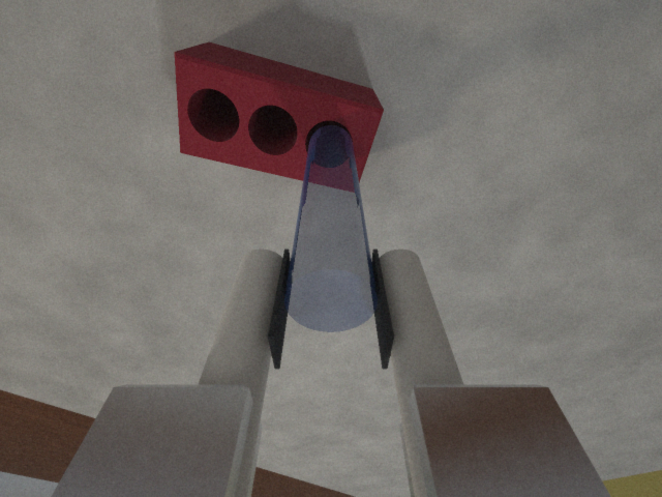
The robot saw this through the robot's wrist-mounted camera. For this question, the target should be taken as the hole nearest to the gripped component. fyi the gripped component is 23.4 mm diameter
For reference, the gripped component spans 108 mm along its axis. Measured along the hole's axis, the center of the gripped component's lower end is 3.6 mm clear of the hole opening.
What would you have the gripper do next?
Move the gripped component 1 mm left. Then push it straight in.

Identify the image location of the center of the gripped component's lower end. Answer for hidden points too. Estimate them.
(331, 147)

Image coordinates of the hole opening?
(329, 145)

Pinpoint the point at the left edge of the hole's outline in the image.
(305, 145)

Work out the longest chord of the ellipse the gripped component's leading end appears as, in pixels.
39

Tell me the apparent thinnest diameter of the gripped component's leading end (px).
39

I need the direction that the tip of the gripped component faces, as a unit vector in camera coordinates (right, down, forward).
[0.00, -0.62, 0.78]

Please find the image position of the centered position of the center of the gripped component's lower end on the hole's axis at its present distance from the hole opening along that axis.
(329, 147)

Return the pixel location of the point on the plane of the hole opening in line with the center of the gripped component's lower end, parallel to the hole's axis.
(330, 144)
